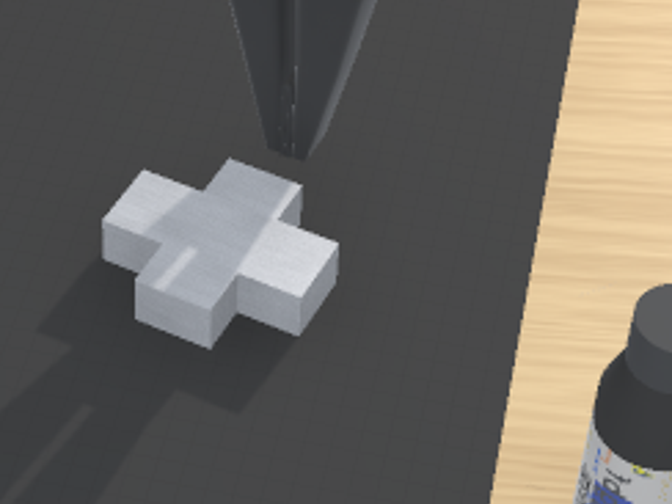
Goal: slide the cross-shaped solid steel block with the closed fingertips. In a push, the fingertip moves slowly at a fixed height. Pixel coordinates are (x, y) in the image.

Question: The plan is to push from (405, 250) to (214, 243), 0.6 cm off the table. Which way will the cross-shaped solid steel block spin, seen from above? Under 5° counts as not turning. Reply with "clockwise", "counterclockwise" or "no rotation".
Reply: counterclockwise
